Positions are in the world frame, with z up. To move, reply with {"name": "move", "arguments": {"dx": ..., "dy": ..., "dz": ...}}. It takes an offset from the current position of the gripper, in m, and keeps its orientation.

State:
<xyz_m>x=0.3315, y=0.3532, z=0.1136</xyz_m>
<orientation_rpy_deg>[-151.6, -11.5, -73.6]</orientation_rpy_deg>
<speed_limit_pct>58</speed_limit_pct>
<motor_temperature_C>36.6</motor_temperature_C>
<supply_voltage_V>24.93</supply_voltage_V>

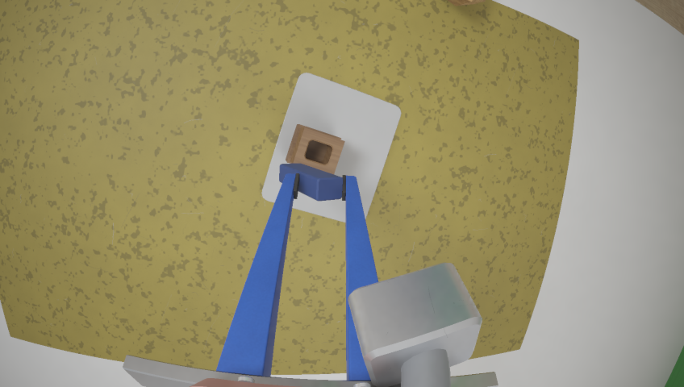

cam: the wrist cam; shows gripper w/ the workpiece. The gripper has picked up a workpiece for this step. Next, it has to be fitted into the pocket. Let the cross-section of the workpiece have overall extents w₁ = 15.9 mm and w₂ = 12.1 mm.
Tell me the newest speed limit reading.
58%
